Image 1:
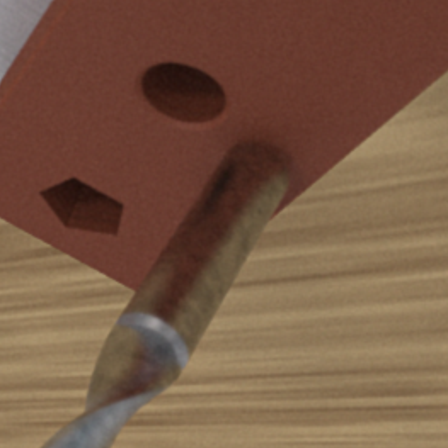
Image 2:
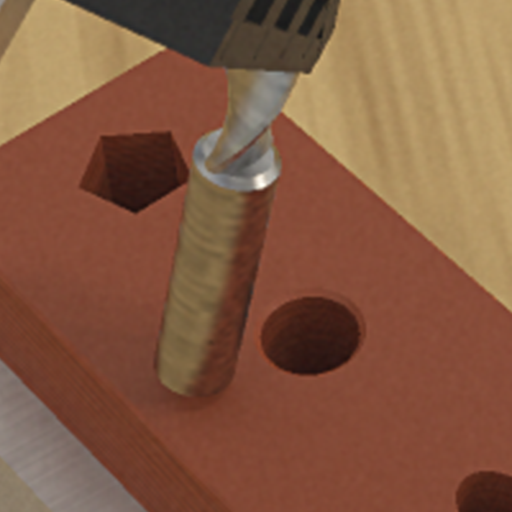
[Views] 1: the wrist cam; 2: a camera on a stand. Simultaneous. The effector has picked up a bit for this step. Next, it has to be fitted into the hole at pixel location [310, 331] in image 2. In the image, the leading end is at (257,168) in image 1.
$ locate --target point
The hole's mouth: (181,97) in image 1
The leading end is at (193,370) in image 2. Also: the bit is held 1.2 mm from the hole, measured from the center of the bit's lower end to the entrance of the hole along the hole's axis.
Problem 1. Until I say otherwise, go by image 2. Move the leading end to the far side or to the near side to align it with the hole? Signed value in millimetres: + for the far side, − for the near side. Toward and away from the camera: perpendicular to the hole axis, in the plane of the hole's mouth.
+4.0
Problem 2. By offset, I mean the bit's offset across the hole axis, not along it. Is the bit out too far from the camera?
No
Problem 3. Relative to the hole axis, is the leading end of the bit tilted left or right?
left
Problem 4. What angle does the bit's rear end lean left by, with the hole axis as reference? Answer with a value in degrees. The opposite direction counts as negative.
-13
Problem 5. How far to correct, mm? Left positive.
-12.3 mm
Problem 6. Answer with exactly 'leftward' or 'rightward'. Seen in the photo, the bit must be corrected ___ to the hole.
rightward
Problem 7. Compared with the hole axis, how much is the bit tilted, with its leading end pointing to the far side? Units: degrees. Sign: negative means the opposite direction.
-1
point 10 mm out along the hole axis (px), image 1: (157,160)
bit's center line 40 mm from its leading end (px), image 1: (112,406)
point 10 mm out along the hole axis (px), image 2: (303,270)
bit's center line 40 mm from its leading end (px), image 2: (252,89)
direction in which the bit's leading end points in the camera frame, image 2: [-0.22, 0.69, 0.68]
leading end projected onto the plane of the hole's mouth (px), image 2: (194,378)
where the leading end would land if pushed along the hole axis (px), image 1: (260,160)
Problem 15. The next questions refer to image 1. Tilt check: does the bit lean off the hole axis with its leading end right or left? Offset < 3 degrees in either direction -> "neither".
right
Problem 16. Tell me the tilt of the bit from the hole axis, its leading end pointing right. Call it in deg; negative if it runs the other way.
+10
